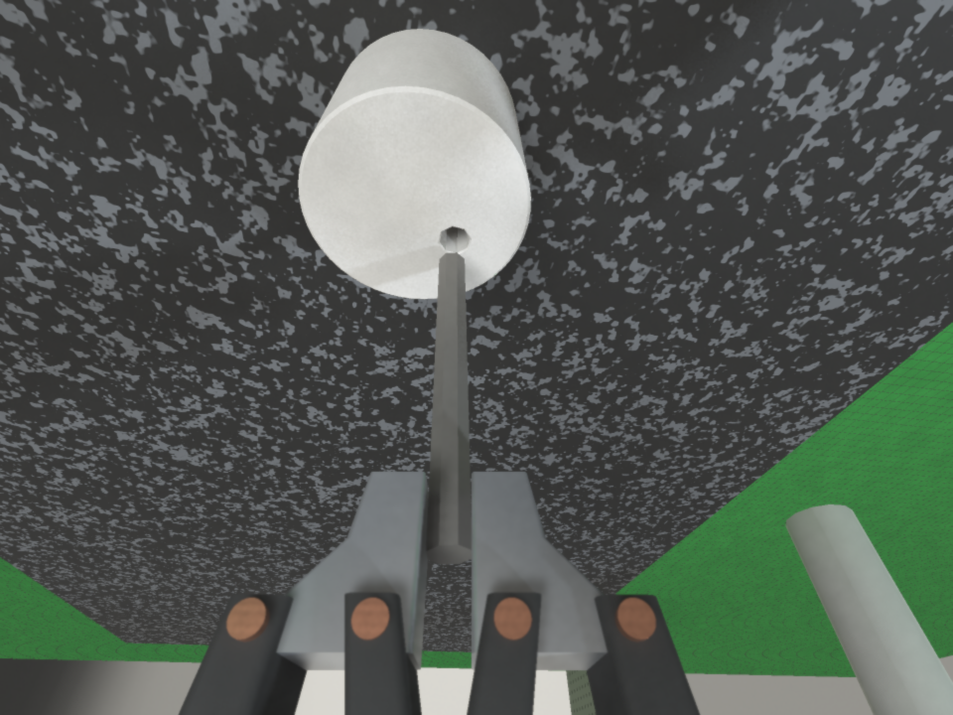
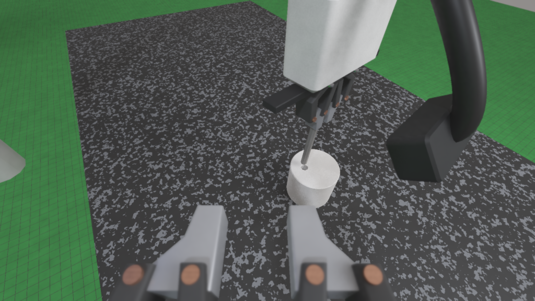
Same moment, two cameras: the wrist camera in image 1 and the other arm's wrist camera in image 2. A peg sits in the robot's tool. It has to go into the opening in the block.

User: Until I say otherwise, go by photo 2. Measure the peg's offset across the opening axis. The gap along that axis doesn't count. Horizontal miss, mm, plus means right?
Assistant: -2 mm

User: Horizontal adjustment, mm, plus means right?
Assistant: 2 mm

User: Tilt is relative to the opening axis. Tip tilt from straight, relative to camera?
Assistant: 2° away from the camera.

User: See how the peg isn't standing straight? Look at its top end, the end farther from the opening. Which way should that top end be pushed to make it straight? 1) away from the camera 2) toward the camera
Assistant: 1

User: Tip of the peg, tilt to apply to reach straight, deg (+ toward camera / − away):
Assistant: 2°

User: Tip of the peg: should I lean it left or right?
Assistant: Right.

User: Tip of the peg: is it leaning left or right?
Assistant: Left.

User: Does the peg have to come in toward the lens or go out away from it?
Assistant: in

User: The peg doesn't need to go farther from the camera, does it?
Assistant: No, it doesn't.
